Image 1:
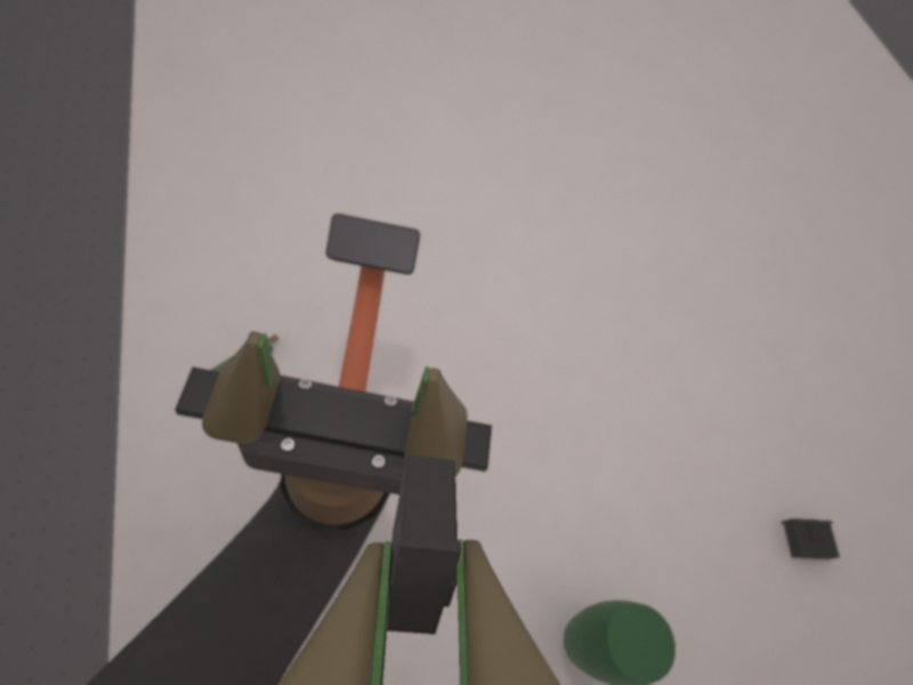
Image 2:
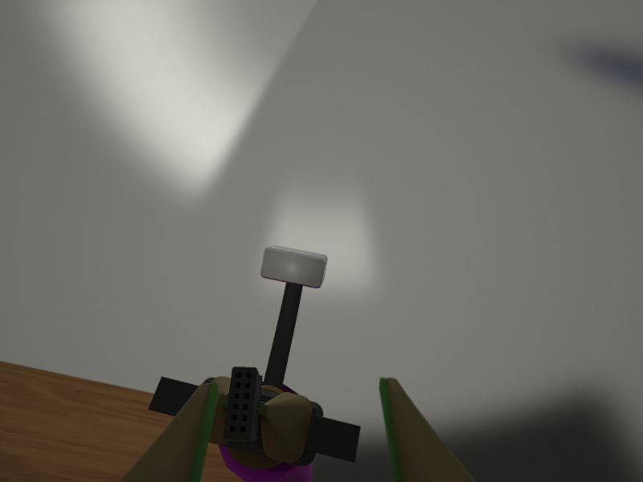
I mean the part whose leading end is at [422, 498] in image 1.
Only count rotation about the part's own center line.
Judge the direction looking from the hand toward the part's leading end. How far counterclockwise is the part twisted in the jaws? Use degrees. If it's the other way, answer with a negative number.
-11.5
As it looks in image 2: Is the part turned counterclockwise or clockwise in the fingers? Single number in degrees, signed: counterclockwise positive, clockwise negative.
+11.5
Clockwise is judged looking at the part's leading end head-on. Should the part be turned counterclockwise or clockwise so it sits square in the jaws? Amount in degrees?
clockwise, 11.5°
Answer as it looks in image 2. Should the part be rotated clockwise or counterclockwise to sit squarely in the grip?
clockwise
